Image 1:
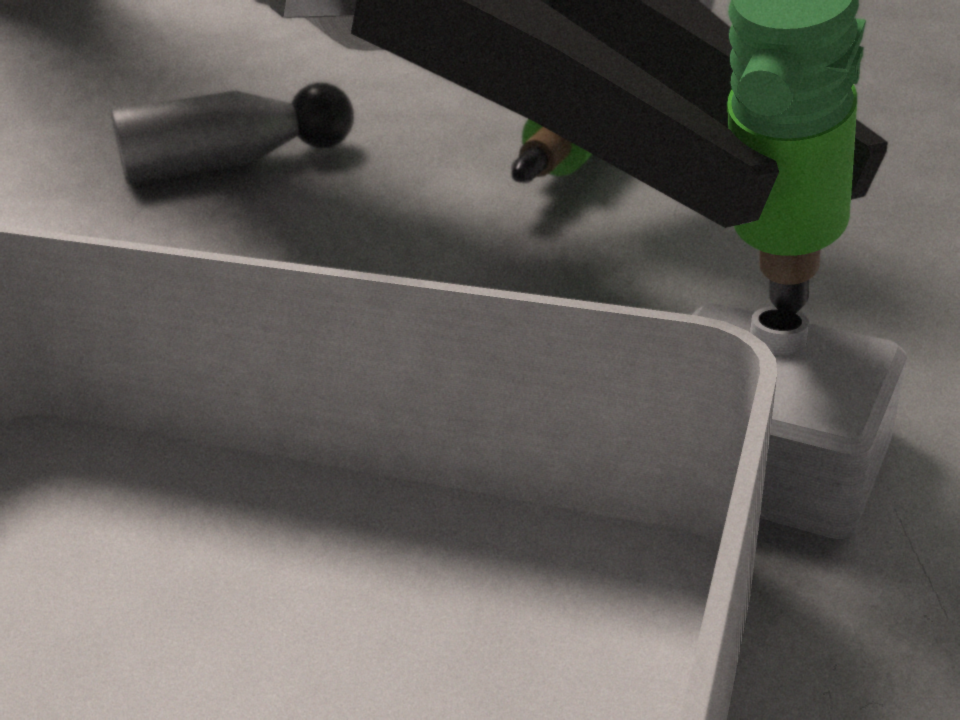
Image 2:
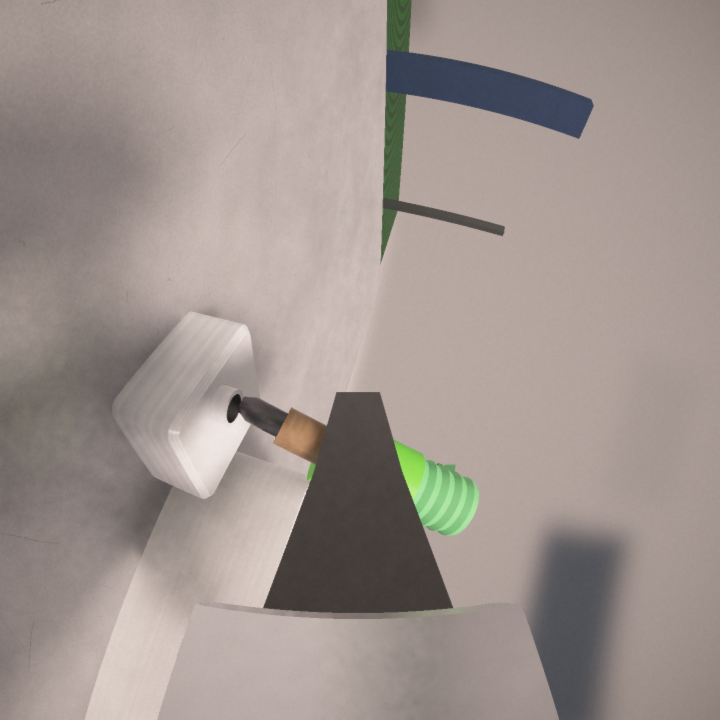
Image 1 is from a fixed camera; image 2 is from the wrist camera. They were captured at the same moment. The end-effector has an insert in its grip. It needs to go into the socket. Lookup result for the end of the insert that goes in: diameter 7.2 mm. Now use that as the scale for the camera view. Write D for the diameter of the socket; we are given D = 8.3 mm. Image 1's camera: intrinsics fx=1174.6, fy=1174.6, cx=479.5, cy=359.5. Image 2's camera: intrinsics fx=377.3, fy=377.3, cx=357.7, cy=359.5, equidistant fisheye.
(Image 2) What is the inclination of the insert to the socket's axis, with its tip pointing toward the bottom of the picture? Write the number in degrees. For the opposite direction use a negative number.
-10.6
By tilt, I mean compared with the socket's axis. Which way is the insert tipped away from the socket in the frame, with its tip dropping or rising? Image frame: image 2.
rising
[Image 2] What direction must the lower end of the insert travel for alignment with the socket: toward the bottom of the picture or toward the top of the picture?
down
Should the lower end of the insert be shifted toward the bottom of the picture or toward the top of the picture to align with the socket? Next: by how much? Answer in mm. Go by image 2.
down, 1.9 mm
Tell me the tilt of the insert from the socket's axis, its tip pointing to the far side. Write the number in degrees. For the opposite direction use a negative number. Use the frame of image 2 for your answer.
-16.8
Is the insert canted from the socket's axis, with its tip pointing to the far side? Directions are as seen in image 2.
no
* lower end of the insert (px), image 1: (789, 307)
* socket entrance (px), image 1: (780, 319)
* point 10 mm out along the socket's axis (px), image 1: (785, 274)
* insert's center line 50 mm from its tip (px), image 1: (791, 101)
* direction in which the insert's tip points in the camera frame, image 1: [0.19, 0.63, 0.75]
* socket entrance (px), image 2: (234, 408)
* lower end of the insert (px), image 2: (240, 403)
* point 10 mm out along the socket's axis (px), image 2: (267, 419)
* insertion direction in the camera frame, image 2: [-0.96, -0.24, 0.13]
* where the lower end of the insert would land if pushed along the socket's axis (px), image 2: (234, 401)
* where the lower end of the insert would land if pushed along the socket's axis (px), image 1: (787, 316)
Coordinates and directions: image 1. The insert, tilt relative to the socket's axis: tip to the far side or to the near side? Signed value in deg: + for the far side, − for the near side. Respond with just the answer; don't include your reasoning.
19.3
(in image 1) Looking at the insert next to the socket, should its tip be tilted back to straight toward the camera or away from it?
Its tip should be tilted back toward the camera.
